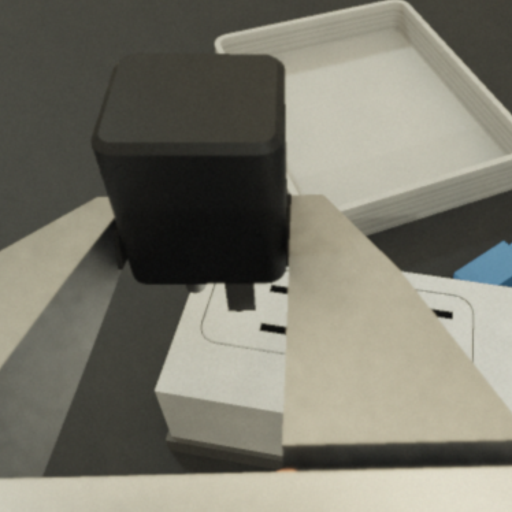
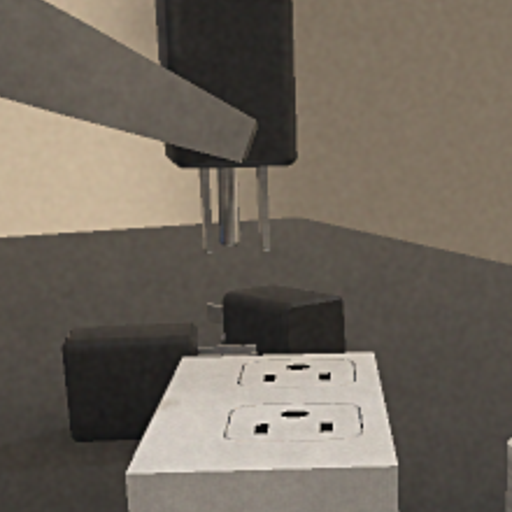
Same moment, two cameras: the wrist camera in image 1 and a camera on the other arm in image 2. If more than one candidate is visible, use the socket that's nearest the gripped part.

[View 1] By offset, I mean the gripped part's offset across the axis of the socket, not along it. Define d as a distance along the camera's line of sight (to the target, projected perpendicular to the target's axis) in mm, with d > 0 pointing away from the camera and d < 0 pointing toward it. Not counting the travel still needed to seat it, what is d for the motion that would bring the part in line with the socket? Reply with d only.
11.1

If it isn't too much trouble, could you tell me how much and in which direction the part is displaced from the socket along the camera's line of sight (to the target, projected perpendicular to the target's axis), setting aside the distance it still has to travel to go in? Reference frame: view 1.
11.1 mm toward the camera

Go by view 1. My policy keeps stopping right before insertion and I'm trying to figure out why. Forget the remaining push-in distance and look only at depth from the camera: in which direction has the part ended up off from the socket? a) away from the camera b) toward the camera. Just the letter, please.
b

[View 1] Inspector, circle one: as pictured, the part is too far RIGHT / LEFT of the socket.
Left

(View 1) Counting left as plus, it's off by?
8.9 mm

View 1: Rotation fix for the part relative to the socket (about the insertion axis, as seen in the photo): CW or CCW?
CW
